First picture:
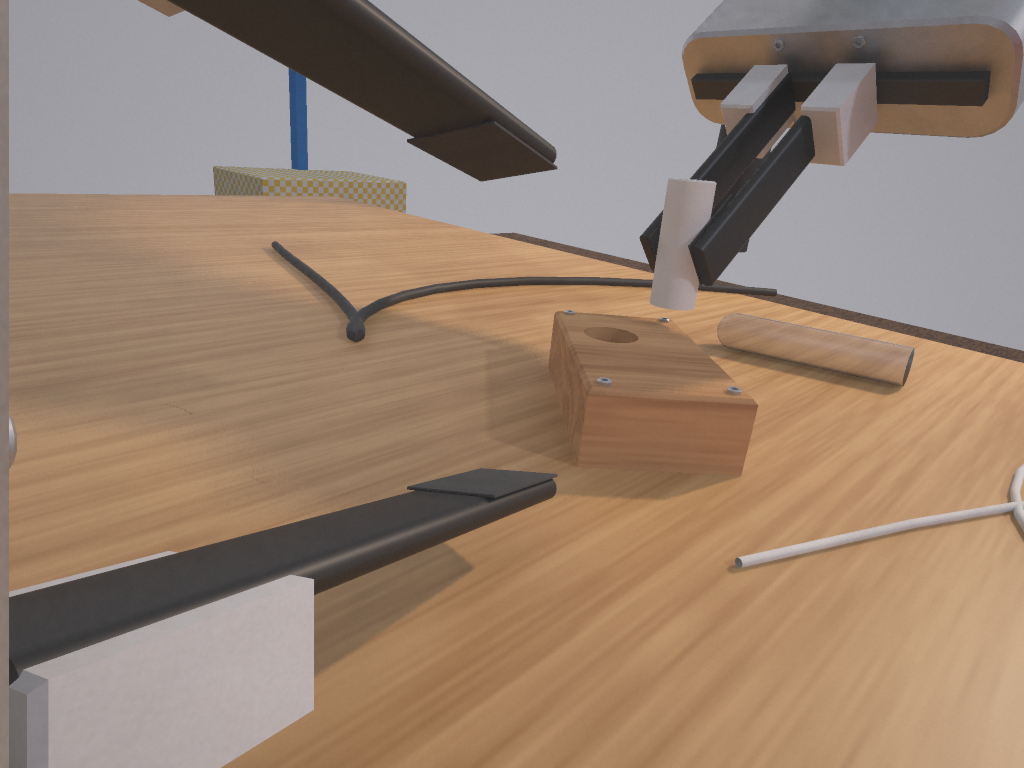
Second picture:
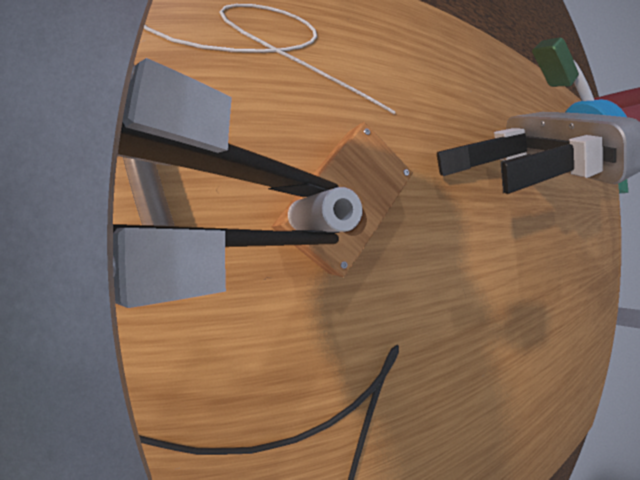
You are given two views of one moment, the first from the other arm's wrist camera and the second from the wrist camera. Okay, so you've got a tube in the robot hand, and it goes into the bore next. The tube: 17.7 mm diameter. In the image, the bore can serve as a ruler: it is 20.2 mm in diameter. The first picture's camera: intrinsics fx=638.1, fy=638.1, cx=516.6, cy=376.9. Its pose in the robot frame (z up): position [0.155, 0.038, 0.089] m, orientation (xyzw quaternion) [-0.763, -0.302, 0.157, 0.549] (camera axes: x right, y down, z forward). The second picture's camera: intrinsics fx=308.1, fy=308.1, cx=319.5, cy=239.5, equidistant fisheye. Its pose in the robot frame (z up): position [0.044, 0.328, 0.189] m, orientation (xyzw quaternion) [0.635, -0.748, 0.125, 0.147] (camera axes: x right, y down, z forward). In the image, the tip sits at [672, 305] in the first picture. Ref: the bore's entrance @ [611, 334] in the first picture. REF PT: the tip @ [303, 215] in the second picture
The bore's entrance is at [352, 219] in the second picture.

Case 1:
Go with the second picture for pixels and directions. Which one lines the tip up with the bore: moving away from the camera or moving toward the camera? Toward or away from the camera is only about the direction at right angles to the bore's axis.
Away
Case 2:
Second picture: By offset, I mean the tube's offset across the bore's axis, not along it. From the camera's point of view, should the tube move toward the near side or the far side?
Toward the far side.
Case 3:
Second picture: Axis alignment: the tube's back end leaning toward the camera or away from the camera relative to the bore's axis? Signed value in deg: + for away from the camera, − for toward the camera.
0
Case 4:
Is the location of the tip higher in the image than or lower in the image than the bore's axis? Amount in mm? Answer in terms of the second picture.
Higher, 6.8 mm
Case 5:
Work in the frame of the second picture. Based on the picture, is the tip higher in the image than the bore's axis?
Yes
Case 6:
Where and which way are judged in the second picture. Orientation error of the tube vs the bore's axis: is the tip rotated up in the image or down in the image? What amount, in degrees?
Up, 1°
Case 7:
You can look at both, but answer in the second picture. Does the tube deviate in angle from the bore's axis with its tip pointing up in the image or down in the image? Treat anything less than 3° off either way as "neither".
neither
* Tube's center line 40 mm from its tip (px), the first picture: [688, 201]
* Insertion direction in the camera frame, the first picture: [-0.09, 0.93, 0.35]
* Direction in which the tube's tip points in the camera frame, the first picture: [-0.08, 0.94, 0.33]
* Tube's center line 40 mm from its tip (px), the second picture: [334, 210]
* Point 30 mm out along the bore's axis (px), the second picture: [379, 216]
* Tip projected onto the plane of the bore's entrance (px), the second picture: [298, 216]
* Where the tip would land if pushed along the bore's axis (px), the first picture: [668, 324]
